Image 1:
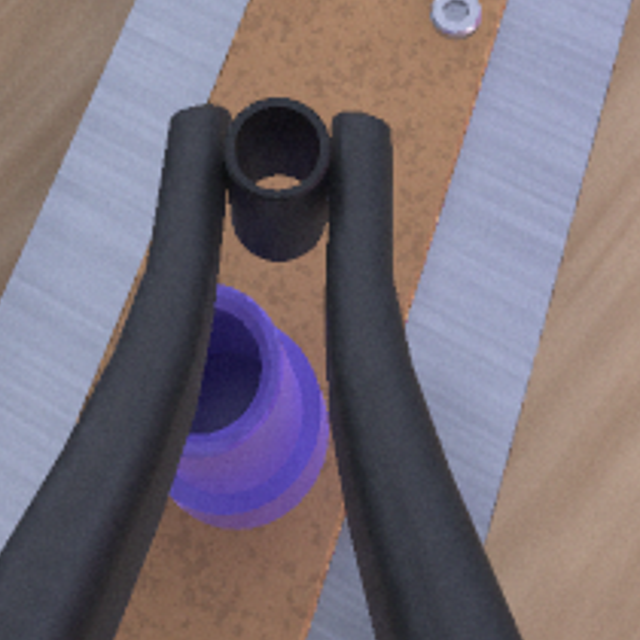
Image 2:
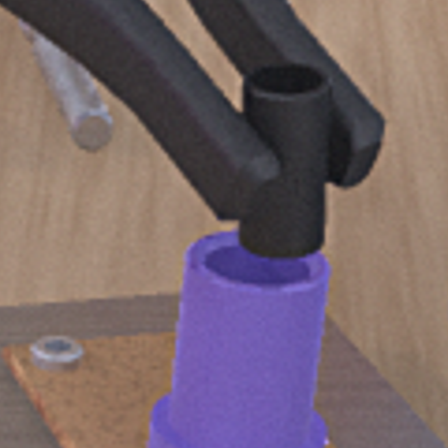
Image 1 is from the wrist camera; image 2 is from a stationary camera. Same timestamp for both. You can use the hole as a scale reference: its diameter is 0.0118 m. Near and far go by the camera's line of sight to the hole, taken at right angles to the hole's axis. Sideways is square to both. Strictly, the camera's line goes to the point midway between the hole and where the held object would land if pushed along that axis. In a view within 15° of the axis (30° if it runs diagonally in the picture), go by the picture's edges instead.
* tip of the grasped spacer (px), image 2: (281, 239)
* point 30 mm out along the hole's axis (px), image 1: (144, 280)
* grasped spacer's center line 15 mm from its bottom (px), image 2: (285, 109)
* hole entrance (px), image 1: (199, 367)
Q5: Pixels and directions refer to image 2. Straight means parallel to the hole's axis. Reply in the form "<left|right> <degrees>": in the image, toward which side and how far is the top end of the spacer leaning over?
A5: left 4.2
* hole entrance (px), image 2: (257, 258)
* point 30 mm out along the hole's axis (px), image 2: (287, 3)
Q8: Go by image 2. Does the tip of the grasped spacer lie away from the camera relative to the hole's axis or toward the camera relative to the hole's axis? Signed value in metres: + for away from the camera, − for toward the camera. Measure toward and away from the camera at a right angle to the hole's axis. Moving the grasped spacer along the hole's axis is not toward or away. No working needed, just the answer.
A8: -0.0143
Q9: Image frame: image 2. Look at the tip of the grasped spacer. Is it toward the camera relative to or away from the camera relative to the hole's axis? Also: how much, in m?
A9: toward, 0.0143 m
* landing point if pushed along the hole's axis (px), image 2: (272, 316)
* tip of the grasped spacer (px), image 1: (279, 213)
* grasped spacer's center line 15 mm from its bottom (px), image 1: (277, 160)
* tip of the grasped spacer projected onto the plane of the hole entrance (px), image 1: (288, 241)
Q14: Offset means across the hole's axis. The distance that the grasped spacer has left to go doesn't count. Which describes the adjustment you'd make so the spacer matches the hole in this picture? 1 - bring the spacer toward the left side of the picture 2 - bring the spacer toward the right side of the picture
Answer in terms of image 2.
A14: 1
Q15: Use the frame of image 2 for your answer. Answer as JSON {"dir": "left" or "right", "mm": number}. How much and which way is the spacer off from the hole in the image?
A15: {"dir": "right", "mm": 2.2}
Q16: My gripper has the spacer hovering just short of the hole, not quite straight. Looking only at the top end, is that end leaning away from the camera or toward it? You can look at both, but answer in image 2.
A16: Toward the camera.
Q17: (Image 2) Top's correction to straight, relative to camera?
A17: 3.2° away from the camera.
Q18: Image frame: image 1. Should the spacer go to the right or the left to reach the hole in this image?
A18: The left
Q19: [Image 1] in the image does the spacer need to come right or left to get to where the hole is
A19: left
